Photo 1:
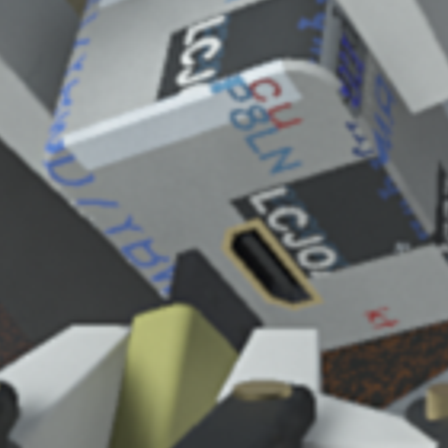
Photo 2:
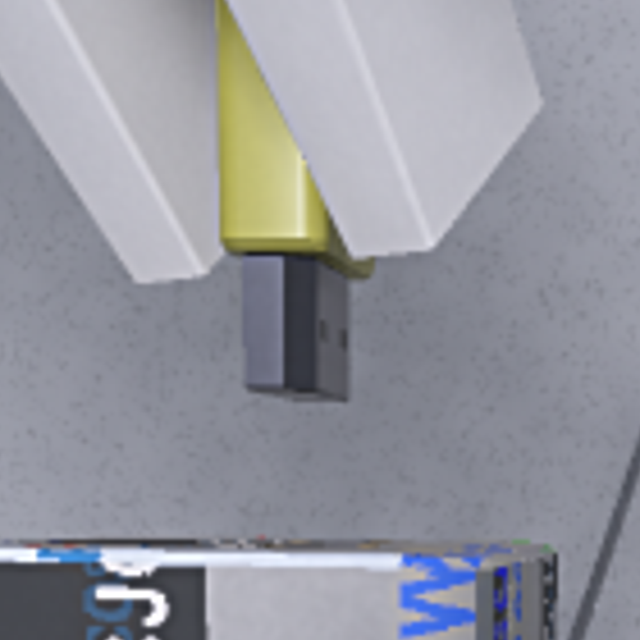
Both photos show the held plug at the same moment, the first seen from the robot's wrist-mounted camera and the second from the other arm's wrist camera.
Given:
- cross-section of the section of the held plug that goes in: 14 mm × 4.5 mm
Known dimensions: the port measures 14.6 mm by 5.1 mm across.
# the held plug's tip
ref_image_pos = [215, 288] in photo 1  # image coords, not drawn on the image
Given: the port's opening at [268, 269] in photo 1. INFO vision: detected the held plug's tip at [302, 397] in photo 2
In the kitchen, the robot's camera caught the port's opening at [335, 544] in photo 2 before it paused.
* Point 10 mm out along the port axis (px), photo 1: [259, 333]
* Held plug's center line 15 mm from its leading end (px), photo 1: [196, 399]
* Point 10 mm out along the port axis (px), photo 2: [334, 411]
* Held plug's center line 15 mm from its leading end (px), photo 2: [300, 176]
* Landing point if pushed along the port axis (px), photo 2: [304, 547]
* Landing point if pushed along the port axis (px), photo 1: [227, 219]
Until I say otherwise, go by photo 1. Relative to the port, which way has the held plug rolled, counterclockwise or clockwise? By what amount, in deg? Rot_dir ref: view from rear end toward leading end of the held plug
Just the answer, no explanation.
0°
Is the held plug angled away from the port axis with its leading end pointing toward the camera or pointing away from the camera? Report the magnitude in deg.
0°
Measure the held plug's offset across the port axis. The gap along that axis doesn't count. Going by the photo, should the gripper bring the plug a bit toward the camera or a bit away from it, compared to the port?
A bit away from the camera, 7.7 mm.
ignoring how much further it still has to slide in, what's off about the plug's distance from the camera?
it's too close
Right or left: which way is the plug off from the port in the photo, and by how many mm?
Left, 5.7 mm
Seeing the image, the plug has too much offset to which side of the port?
The left
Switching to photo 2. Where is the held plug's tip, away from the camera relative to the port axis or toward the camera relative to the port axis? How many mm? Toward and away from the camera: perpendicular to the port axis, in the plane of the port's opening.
Toward, 9.3 mm
